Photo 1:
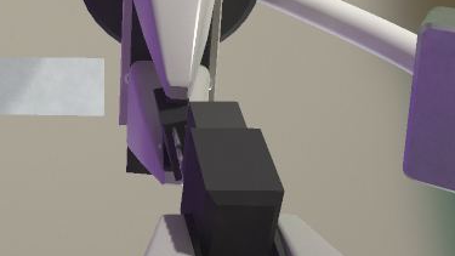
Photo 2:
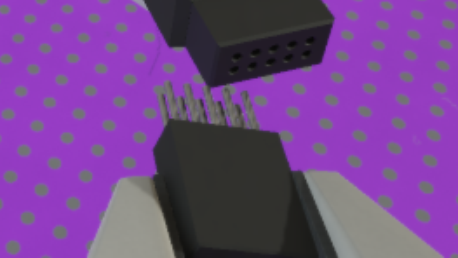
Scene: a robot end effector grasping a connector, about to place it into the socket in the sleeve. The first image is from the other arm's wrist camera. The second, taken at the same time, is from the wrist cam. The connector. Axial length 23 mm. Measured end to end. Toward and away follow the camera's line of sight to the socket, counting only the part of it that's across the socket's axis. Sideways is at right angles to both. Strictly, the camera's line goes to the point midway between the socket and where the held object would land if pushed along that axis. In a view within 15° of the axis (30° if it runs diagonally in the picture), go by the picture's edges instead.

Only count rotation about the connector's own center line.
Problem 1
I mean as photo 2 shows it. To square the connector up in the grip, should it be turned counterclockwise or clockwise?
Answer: counterclockwise
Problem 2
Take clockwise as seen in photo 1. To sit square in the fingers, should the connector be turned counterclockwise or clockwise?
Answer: clockwise
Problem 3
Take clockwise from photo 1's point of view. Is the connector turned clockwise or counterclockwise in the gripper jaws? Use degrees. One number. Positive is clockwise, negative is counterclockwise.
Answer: -14
